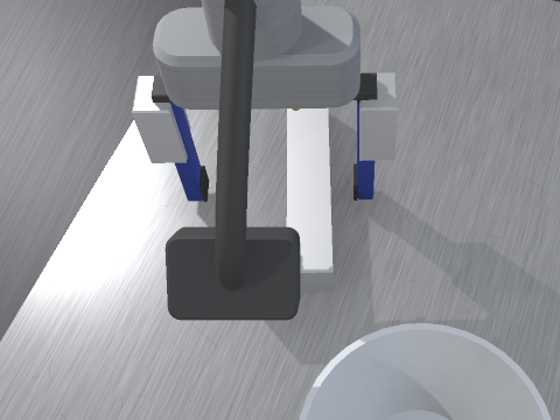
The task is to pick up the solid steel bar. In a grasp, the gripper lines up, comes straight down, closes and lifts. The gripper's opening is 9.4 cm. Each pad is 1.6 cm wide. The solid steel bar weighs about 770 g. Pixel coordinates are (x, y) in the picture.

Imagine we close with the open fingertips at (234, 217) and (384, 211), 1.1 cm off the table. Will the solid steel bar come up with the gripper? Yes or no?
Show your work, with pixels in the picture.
Way in: clear.
The fingers overlap it by 1.6 cm from their tips.
Width at the pads: 2.6 cm
Once gripped, the pads press on it head-on.
Weight: about 770 g
Center of mass: (309, 186), 2.0 cm horizontally from the middle of where it's gripped
The pads can hold that.
Answer: Yes
